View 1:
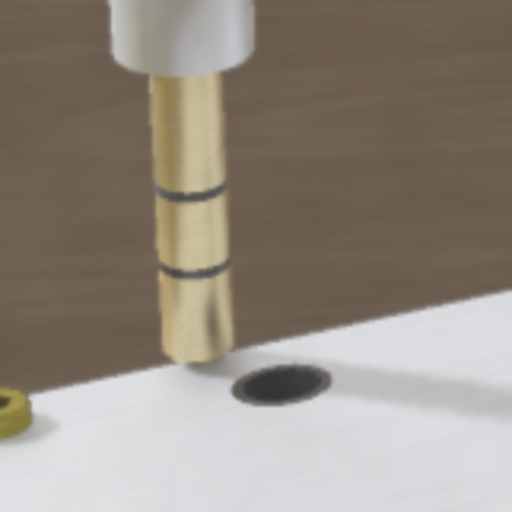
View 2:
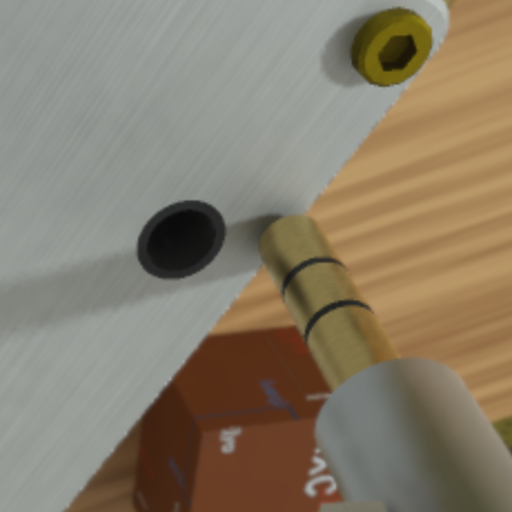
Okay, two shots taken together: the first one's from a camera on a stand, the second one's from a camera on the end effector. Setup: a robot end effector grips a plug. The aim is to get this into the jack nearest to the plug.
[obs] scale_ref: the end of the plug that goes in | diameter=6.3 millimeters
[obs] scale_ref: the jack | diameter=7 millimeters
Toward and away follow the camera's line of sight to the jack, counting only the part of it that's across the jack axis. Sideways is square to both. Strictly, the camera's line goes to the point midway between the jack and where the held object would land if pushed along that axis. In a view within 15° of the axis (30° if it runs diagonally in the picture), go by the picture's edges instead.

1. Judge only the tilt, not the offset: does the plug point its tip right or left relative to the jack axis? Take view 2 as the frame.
Right
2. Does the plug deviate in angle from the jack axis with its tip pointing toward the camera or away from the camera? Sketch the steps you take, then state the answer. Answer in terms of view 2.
If it were straight, the plug would be seen about 39° from end-on
It's seen about 36° from end-on
Its tail end leans 39 - 36 = 3° toward the camera, so its tip points away from the camera
Answer: Away
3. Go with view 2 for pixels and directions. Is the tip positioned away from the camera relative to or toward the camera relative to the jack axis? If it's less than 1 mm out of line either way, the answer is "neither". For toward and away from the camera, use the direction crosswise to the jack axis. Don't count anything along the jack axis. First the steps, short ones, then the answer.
View 2: tip at (287, 237), jack at (181, 240)
View 1: tip at (198, 354), jack at (281, 385)
Let g be the gap along the axis, d the offset away from view 2's camera, and s the offset to the right in view 2
s ≈ 8.4 mm
In view 2 it looks 5.5 mm out along the axis: 0.6 g + 0.8 d - 0.04 s = 5.5
In view 1 it looks 3.6 mm out along the axis: 0.92 g + 0.39 d + 0.07 s = 3.6
Solving: g = 0.3 mm, d = 7.1 mm
Answer: Away
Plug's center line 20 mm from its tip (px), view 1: (189, 151)
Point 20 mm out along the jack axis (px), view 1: (258, 173)
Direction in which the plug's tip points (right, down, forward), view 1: [0.01, 0.94, 0.34]
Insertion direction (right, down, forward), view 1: [0.08, 0.96, 0.28]
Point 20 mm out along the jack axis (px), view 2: (255, 354)
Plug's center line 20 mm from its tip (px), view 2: (352, 351)
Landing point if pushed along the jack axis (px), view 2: (286, 236)
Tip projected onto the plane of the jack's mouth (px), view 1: (199, 358)
